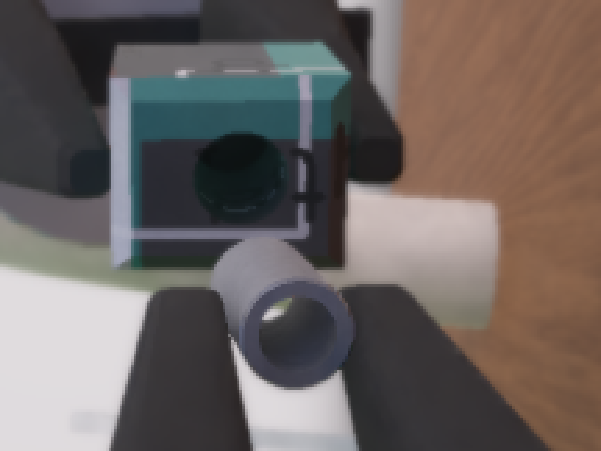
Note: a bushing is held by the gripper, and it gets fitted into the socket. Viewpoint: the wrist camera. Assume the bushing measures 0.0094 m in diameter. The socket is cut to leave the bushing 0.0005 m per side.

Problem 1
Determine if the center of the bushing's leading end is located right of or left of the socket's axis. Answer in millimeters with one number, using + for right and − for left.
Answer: 0.5
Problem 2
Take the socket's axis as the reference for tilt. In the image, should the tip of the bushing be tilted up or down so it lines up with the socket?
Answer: up
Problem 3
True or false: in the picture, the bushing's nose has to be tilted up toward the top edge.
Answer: True
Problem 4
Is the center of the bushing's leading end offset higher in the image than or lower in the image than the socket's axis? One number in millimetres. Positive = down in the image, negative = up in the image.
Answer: 4.2
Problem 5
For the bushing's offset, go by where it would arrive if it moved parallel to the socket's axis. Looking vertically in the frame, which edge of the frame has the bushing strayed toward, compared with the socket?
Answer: The bottom edge
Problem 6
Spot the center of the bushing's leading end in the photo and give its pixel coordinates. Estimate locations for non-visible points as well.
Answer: [261, 287]
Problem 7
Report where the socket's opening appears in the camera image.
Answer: [240, 178]
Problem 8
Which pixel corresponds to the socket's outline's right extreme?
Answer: [288, 179]
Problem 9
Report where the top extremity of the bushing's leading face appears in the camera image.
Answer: [262, 237]
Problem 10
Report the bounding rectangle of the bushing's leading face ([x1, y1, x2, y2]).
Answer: [210, 237, 311, 336]
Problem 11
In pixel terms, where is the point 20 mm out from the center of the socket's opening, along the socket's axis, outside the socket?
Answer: [252, 225]
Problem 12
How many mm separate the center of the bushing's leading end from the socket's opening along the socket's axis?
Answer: Hard to tell when looking along the axis: roughly 19 to 36 mm. A side view would settle it.
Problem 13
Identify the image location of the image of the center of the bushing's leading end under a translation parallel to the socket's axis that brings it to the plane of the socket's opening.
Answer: [244, 215]
